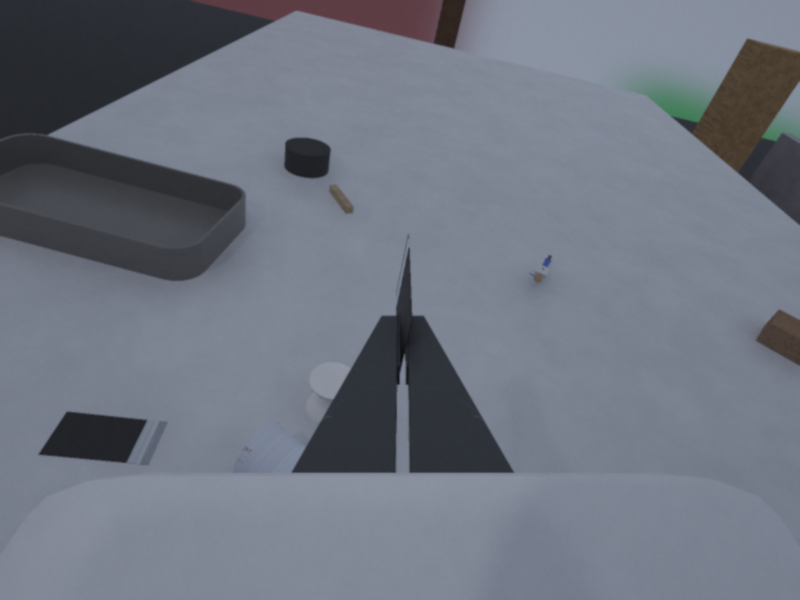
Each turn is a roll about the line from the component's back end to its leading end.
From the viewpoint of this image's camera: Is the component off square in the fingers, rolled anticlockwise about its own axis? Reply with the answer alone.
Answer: no
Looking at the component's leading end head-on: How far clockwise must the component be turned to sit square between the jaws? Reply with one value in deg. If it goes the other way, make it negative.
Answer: 10
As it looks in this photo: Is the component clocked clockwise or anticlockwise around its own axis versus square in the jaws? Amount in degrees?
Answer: clockwise, 10°
